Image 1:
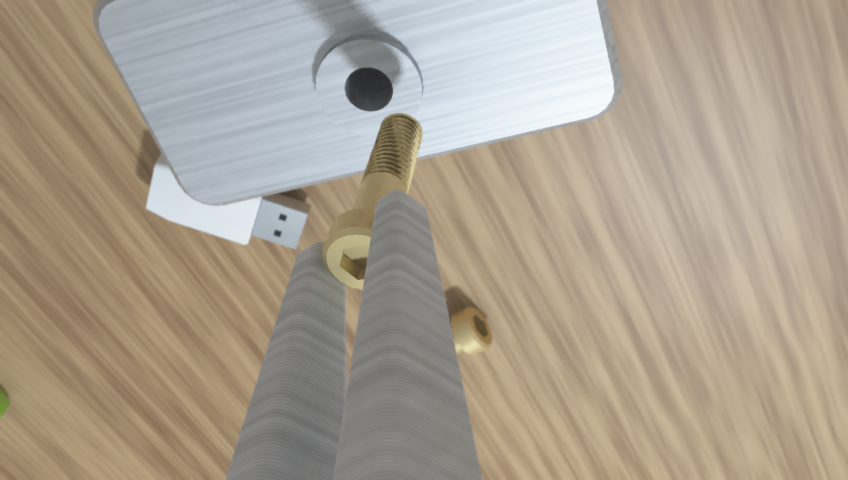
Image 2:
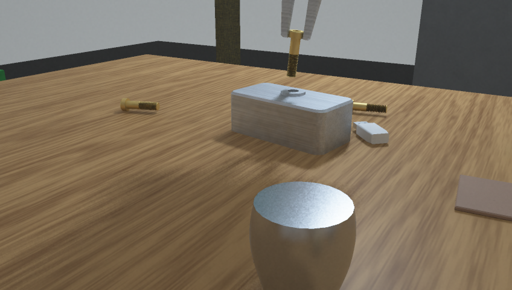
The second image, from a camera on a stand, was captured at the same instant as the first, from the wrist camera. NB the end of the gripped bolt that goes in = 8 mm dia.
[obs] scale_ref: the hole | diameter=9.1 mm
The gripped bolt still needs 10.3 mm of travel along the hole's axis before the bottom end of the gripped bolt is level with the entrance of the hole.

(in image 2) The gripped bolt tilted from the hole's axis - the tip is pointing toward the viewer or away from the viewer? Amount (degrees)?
Away, 1 deg
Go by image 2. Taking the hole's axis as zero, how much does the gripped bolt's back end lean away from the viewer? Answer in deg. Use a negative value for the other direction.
-1
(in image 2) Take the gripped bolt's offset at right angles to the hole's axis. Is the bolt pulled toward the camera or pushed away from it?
pushed
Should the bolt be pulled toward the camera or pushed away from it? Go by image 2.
pulled
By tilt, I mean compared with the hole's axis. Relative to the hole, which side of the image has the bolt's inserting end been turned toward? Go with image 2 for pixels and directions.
Left
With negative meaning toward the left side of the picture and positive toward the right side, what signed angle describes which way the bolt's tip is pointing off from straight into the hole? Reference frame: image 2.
-5°
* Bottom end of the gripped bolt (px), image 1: [401, 130]
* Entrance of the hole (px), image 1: [368, 89]
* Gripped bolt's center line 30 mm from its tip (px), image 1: [370, 235]
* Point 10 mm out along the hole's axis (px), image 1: [361, 115]
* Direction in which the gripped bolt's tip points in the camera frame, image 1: [0.14, -0.63, 0.76]
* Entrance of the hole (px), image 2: [293, 90]
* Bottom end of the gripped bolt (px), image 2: [291, 76]
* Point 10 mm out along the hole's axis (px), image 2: [293, 78]
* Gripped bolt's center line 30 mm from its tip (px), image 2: [295, 39]
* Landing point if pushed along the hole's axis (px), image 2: [290, 88]
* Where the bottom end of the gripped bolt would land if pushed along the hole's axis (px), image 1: [406, 104]
